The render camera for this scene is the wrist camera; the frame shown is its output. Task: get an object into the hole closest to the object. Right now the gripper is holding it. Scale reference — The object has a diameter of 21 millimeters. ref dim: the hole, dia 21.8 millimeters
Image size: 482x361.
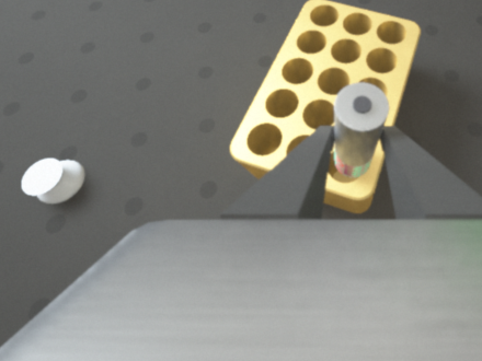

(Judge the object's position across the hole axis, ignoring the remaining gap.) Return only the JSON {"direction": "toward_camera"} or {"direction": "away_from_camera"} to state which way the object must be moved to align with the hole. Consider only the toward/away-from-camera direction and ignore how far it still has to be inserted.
{"direction": "toward_camera"}

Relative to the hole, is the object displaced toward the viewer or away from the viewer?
Away from the viewer

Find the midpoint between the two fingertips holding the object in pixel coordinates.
(357, 132)

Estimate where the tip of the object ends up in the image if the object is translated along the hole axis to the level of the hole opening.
(352, 160)

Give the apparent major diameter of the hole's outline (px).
37

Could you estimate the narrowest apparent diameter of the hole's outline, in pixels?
36

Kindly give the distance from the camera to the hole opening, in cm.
18.2 cm

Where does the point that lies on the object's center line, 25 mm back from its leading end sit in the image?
(355, 145)

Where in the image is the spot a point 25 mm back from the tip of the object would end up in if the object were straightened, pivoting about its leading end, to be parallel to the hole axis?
(352, 145)

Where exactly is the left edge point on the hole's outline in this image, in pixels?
(326, 165)

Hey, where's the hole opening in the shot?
(345, 164)

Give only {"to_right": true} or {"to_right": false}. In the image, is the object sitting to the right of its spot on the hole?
{"to_right": true}

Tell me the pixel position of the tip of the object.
(352, 160)
